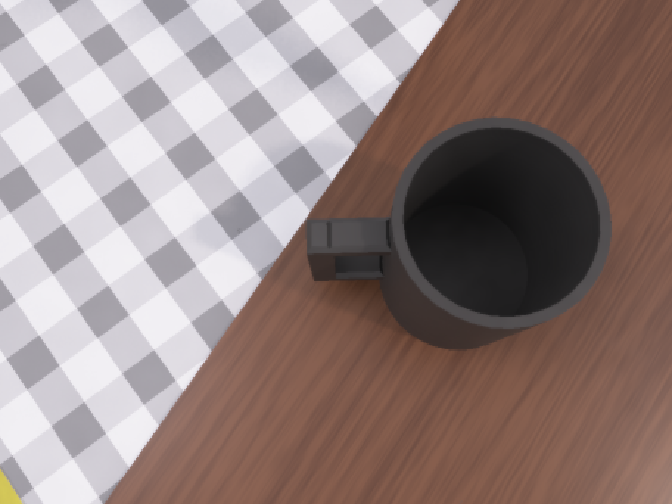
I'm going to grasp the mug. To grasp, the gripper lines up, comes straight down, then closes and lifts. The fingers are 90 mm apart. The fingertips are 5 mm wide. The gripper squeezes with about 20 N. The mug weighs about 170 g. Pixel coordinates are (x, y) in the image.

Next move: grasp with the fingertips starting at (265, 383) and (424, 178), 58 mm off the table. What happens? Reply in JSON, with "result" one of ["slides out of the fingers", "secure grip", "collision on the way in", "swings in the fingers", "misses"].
{"result": "collision on the way in"}
